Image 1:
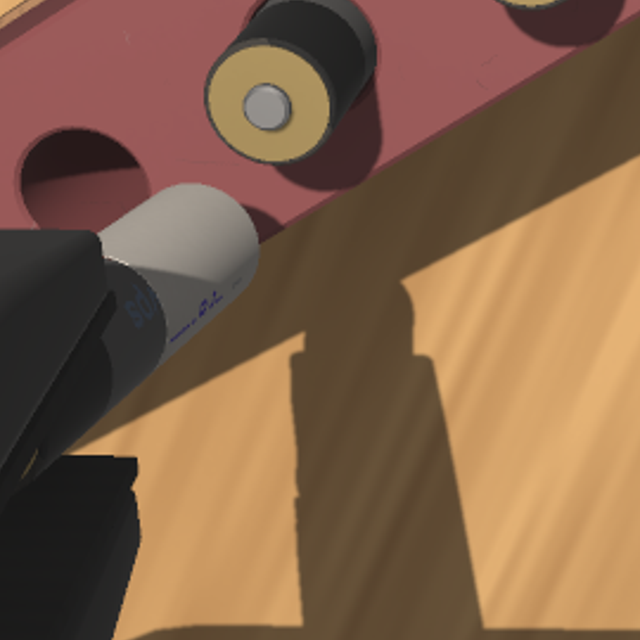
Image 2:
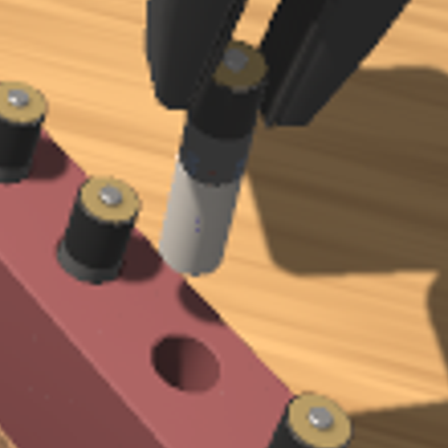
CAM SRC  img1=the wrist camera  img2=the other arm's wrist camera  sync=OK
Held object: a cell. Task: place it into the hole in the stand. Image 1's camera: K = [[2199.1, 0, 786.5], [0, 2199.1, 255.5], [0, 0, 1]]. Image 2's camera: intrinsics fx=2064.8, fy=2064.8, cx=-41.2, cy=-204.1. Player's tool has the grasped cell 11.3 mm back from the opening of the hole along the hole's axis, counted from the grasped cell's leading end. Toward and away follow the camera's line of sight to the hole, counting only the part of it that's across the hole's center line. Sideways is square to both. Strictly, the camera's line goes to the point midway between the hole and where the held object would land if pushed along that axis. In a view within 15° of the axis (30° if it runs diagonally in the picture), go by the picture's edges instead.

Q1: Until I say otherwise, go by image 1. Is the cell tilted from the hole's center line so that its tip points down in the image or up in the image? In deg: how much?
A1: 7 degrees down

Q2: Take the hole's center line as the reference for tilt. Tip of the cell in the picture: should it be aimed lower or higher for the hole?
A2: higher

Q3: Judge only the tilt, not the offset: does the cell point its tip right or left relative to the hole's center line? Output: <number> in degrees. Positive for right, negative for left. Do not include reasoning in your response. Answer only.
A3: 3

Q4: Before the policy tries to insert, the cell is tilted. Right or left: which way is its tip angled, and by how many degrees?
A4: Right, 3 degrees
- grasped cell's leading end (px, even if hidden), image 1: (197, 244)
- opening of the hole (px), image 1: (82, 192)
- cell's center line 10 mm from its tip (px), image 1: (155, 278)
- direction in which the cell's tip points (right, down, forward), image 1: [0.07, -0.26, 0.96]
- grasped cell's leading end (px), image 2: (191, 251)
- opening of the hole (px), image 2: (186, 362)
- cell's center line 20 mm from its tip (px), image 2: (209, 169)
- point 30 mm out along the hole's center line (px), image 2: (237, 235)
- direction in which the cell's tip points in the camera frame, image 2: [-0.07, 0.77, 0.63]
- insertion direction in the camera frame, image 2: [-0.19, 0.79, 0.58]
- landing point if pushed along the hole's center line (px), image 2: (173, 296)
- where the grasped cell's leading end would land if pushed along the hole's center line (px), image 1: (233, 195)

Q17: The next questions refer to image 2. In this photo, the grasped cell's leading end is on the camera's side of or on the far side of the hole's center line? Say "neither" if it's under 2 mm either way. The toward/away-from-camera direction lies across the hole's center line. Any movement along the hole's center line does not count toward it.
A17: far side

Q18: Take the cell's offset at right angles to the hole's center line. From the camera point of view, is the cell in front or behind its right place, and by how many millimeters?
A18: Behind, 12 mm
